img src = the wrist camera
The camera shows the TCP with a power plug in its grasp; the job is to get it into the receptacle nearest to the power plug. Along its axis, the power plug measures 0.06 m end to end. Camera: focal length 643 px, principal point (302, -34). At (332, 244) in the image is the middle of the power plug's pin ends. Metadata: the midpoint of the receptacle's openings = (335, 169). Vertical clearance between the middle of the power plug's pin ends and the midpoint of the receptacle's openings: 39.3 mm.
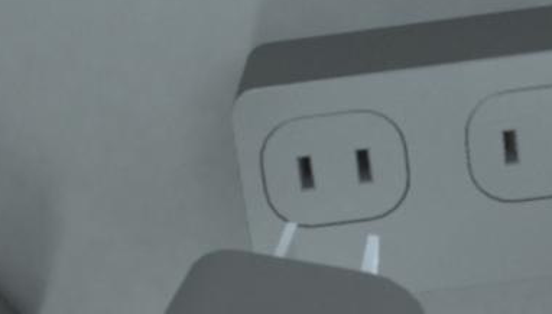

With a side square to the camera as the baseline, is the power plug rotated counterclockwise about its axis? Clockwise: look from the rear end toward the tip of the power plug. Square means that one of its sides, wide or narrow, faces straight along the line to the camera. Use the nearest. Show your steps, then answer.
Across its tip, its midline runs from (288, 237) to (378, 252)
Square to the camera, that would run from (289, 229) to (376, 261)
So it's rolled about 13° counterclockwise
Answer: yes
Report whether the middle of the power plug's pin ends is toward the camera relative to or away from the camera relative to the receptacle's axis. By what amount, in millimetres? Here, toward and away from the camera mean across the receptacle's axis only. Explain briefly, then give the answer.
Tip at (332, 244), receptacle at (335, 169)
Gap along the axis ≈ 39.3 mm
Pushed straight in, it lands at (325, 139)
Its miss has a component of 30.6 px toward the camera
Scale that way ≈ 4.36 px/mm
Offset = 30.6 / 4.36 = 7.0 mm
Answer: toward, 7.0 mm
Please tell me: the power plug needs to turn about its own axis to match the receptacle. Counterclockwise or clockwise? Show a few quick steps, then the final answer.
Across its tip, its midline runs from (288, 237) to (378, 252)
Matched to the receptacle, that would run from (289, 243) to (377, 246)
So it's rolled about 9° clockwise
Answer: counterclockwise
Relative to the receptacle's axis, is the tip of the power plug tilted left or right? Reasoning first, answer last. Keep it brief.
Tip at (332, 244)
10 mm back along its center line: (319, 291)
If it were straight, that would be at (335, 286)
The difference has a component of 16.7 px left
At about 7.11 px/mm, that's 16.7 / 7.11 = 2.3 mm
Its rear end leans asin(2.3 / 10) = 13° that way, so its tip points right
Answer: right
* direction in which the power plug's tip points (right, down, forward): [0.24, -0.24, 0.94]
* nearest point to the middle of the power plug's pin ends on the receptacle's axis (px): (345, 285)
